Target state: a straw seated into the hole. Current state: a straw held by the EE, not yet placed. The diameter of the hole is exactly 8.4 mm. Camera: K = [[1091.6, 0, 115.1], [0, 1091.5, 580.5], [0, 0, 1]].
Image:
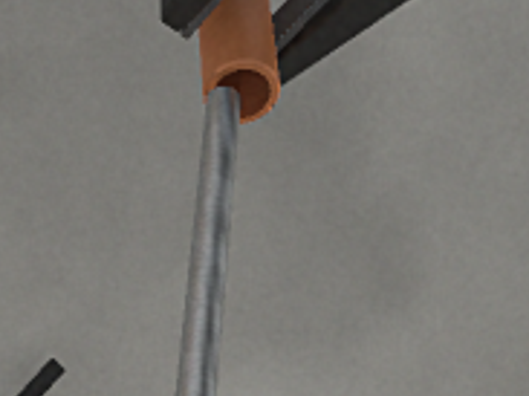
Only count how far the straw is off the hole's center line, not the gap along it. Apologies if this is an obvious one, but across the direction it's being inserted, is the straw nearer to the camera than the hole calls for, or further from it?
nearer
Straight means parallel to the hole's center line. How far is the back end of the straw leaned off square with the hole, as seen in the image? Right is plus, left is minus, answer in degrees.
-7°
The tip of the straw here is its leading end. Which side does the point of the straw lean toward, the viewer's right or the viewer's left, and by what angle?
The viewer's right, 7°
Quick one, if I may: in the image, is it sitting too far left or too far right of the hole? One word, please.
left
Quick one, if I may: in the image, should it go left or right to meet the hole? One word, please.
right
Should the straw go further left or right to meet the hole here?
right
